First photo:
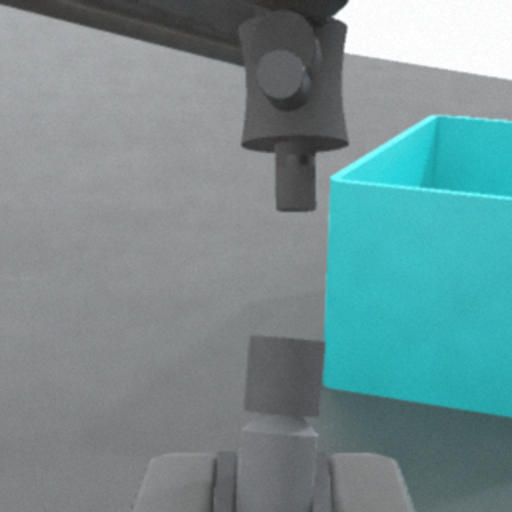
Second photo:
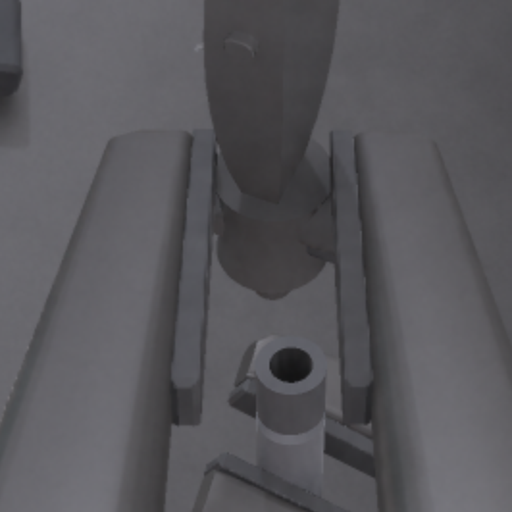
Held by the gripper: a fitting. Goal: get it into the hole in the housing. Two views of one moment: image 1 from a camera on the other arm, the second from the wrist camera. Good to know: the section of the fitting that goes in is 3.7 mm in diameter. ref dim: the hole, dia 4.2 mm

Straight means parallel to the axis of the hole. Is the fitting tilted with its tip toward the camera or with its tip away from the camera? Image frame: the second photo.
It's tilted 6° with its tip away from the camera.
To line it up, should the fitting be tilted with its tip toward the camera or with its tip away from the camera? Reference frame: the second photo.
Tilt it 6° with its tip toward the camera.
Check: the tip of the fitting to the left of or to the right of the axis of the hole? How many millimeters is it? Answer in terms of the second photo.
Left, 1.7 mm
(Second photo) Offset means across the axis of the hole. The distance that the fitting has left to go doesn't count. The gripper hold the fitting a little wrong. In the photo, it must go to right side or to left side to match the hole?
Right side
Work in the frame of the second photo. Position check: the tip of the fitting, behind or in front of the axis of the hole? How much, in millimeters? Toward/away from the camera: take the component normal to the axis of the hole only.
Behind, 0.3 mm
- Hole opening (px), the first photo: (287, 339)
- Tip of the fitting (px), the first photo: (296, 210)
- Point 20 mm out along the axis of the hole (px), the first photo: (306, 111)
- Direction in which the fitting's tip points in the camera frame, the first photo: [0.01, 0.99, 0.13]
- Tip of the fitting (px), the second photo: (272, 283)
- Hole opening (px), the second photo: (291, 364)
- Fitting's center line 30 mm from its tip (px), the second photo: (274, 46)
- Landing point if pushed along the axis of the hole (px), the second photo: (273, 362)
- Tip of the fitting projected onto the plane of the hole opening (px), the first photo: (285, 339)
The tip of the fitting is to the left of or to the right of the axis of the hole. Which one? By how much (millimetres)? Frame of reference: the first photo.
Left, 0.2 mm
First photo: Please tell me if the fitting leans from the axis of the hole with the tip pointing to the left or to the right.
Right
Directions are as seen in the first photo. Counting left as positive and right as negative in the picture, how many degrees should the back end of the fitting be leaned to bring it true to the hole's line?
-6°
